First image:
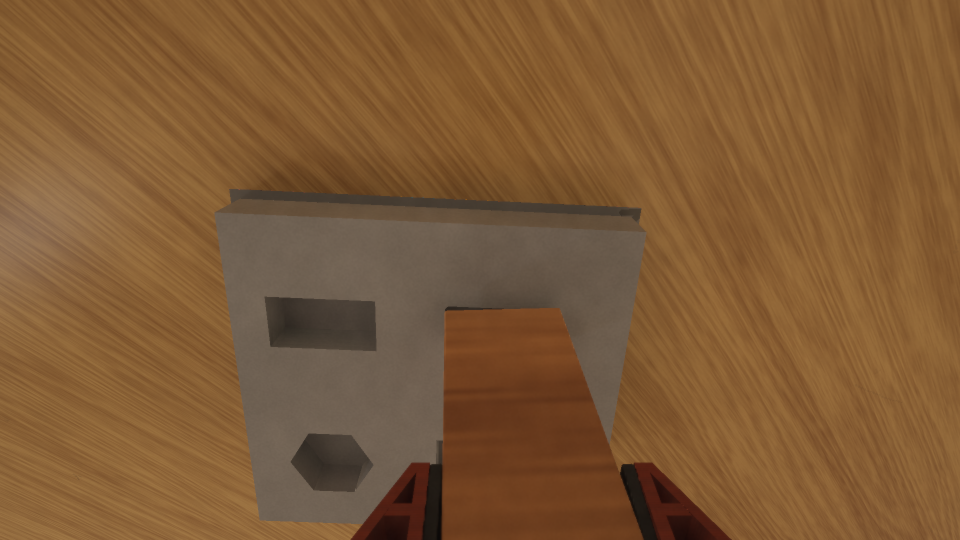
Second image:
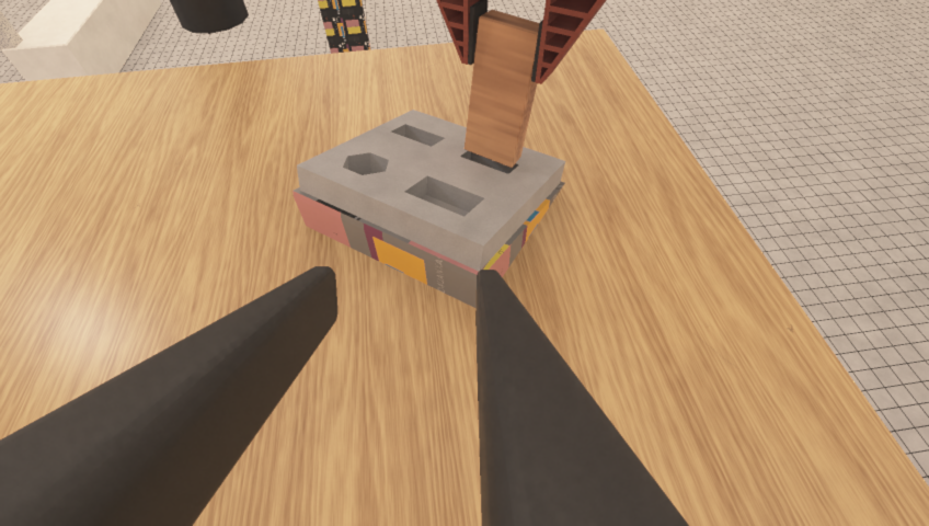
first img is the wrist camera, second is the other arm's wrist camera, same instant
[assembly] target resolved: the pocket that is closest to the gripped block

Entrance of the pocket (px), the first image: (501, 332)
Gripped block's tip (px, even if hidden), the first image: (501, 328)
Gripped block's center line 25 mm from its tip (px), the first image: (511, 385)
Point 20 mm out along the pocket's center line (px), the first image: (504, 368)
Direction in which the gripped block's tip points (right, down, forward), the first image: [-0.05, -0.46, 0.88]
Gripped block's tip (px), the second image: (492, 153)
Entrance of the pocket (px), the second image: (489, 160)
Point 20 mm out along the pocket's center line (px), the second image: (494, 130)
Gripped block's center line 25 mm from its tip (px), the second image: (498, 117)
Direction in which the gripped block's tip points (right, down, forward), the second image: [-0.10, 0.68, 0.72]
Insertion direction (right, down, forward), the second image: [-0.10, 0.77, 0.63]
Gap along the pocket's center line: 4 mm
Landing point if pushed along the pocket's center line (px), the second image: (491, 158)
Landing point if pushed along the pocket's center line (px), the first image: (501, 323)
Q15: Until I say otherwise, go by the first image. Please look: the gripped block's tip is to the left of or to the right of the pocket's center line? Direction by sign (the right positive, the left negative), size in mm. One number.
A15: 0
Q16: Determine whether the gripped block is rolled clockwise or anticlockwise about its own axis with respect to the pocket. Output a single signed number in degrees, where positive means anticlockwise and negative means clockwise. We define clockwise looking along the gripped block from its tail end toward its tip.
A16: 3
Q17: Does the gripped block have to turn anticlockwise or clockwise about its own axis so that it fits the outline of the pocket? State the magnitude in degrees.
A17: 3° clockwise
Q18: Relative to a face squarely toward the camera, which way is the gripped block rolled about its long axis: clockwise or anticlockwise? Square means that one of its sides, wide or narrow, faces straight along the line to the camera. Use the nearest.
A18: Clockwise
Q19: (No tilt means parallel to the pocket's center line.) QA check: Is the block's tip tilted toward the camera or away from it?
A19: The tip is tilted 7° toward the camera.
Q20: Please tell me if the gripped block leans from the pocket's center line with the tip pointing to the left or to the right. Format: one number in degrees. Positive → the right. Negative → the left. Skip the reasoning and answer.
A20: -3
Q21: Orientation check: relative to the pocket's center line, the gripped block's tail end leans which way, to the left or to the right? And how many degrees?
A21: 3° right
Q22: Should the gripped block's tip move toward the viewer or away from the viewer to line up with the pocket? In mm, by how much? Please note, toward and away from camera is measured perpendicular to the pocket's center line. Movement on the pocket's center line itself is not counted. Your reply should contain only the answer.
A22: 3 mm away
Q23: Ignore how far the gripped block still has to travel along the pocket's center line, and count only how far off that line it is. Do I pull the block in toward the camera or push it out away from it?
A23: Push it out away from the camera, 3 mm.
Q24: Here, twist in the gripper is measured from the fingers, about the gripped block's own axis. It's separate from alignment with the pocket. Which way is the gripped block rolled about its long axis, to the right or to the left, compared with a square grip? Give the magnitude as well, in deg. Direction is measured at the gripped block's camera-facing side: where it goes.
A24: 0°
